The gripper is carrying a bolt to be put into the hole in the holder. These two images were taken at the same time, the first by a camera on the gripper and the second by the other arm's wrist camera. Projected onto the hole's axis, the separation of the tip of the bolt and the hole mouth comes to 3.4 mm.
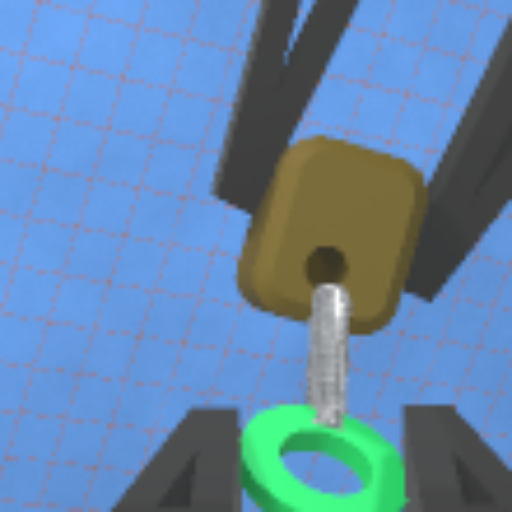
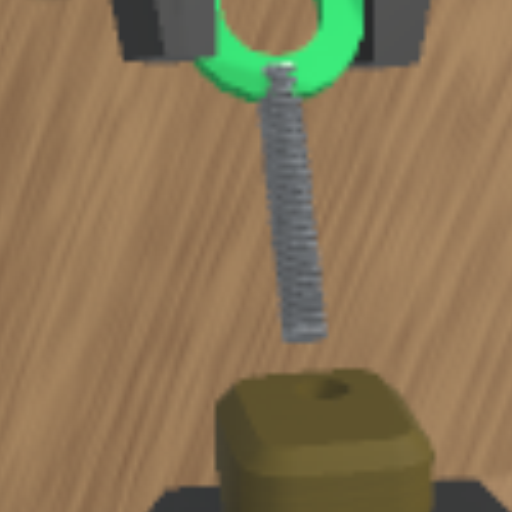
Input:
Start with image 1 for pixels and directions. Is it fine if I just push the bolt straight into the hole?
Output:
No. Tilt the bolt's rear end 9° right and 32° up in the image, pivoting on its tip. Shift the bolt 3.1 mm up in the image. Then push it straight in.
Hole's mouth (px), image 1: [326, 268]
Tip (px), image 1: [331, 298]
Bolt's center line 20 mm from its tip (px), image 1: [325, 416]
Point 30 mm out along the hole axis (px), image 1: [379, 267]
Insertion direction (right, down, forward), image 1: [-0.13, -0.10, 0.99]
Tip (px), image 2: [305, 338]
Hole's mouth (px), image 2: [322, 389]
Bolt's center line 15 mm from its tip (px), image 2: [286, 163]
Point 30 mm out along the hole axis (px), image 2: [321, 20]
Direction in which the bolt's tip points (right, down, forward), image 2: [0.11, 0.98, -0.14]
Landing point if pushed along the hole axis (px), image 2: [305, 376]
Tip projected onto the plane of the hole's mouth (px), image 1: [326, 298]

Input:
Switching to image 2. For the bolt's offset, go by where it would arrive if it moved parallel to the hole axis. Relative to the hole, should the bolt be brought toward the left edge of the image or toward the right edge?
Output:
It should be brought toward the right edge.
